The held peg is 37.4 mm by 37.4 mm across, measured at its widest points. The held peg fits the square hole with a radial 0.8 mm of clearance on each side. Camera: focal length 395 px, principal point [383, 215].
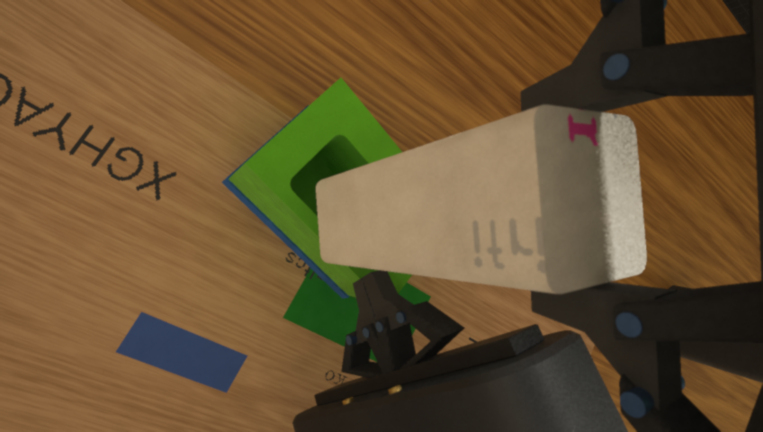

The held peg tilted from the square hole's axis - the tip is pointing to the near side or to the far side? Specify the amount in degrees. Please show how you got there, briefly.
If it were straight, the held peg would be seen about 25° from end-on
It's seen about 27° from end-on
Its tail end leans 27 - 25 = 2° to the far side, so its tip points to the near side
So: 2 deg to the near side

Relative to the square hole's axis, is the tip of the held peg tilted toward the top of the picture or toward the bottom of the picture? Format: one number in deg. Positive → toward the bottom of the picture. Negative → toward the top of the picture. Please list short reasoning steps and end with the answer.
Tip at [356, 219]
50 mm back along its center line: [419, 213]
If it were straight, that would be at [415, 212]
The difference has a component of 1.7 px toward the bottom of the picture
At about 2.81 px/mm, that's 1.7 / 2.81 = 0.6 mm
Its tail end leans asin(0.6 / 50) = 1° that way, so its tip points toward the top of the picture
So: -1

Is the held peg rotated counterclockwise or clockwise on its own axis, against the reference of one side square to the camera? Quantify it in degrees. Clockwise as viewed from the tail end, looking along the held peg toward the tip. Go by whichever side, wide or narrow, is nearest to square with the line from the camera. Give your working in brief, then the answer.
Across its tip, its midline runs from [353, 179] to [358, 259]
Square to the camera, that would run from [352, 179] to [359, 259]
So it's rolled about 1° clockwise
So: 1 deg clockwise

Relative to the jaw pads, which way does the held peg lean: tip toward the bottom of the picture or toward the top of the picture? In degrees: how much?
2 deg down

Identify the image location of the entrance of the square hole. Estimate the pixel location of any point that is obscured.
[341, 186]

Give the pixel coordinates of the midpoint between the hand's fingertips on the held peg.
[538, 201]

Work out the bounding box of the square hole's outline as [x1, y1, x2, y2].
[285, 130, 390, 242]

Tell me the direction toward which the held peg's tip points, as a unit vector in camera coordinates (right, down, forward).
[-0.51, 0.05, 0.86]

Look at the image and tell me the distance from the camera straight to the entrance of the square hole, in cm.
19.5 cm

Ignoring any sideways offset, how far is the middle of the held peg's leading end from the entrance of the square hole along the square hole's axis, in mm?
11.6 mm

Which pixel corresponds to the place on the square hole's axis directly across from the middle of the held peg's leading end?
[351, 183]

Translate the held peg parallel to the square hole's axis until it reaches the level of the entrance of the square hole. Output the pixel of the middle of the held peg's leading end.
[345, 220]
